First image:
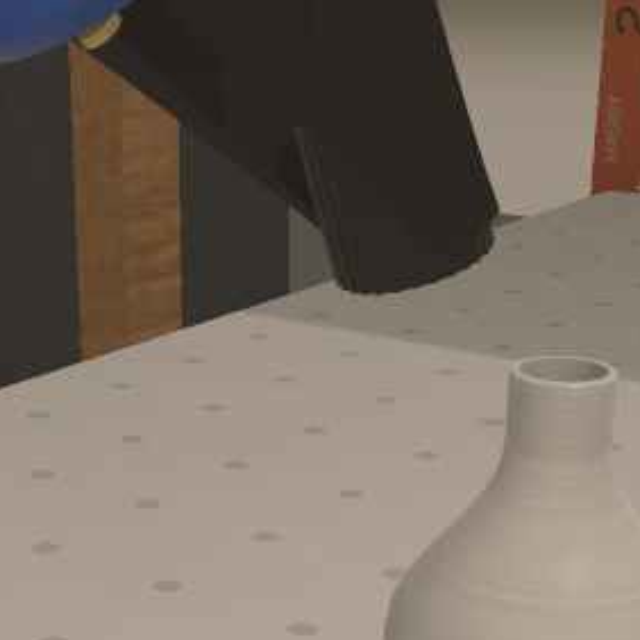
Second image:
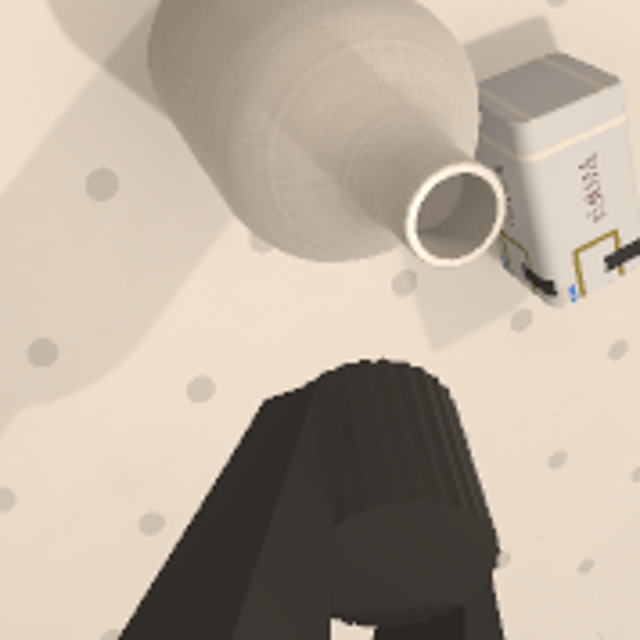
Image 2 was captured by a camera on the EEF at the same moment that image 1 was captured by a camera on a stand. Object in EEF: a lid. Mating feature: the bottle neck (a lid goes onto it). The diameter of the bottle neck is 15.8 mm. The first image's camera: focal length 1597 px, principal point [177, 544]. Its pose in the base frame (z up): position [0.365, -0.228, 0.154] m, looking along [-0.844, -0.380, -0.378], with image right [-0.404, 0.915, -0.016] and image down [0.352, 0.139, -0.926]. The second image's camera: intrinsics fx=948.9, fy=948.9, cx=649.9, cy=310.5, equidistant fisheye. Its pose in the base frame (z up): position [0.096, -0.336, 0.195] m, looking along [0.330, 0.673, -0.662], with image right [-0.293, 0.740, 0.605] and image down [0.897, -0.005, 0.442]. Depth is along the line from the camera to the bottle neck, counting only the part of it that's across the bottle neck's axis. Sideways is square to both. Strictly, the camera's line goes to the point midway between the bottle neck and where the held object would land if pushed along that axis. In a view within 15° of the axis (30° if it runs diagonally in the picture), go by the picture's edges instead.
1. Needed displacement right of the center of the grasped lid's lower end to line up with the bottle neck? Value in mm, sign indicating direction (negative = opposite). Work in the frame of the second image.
27.2
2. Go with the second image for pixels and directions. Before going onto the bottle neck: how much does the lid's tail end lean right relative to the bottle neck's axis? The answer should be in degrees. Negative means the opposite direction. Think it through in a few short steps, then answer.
Leading end at [369, 428]
20 mm back along its center line: [397, 557]
If it were straight, that would be at [444, 527]
The difference has a component of 54.1 px left
At about 9.08 px/mm, that's 54.1 / 9.08 = 6.0 mm
Its tail end leans asin(6.0 / 20) = 17° that way, so its leading end points right
So: -17
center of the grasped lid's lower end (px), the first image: [414, 259]
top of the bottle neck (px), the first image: [563, 369]
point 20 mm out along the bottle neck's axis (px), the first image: [574, 234]
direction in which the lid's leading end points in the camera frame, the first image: [0.30, 0.84, 0.45]
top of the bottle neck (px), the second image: [457, 216]
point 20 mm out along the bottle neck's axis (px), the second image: [532, 277]
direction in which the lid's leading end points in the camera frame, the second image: [-0.35, -0.60, 0.71]
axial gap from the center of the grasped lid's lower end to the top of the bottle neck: 19.3 mm
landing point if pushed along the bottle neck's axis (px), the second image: [314, 352]
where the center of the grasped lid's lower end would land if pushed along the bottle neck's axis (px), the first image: [408, 395]
